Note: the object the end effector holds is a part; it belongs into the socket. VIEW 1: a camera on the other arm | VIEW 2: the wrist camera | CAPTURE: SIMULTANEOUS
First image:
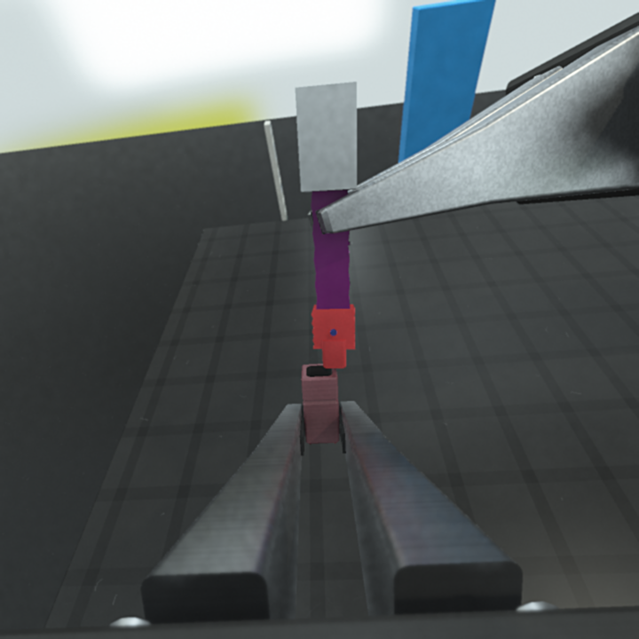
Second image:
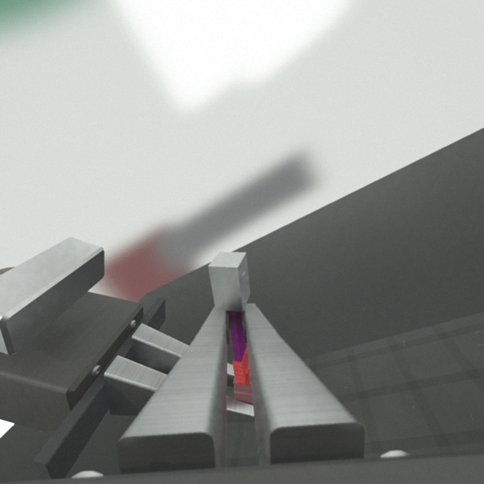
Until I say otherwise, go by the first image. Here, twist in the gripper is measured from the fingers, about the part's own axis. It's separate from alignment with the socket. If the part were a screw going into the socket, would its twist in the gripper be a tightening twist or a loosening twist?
It would be a tightening twist of 18.3 degrees.

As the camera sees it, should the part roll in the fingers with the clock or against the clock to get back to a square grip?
against the clock

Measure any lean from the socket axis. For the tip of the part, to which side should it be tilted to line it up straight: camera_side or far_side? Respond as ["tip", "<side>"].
["tip", "camera_side"]

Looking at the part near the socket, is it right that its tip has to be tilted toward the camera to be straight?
Yes

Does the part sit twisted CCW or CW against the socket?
It sits twisted 6.7° CW.

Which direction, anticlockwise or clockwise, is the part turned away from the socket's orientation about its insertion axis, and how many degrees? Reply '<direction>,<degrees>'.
clockwise,6.7

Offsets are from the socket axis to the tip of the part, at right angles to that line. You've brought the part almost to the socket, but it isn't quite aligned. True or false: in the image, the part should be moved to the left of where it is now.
True
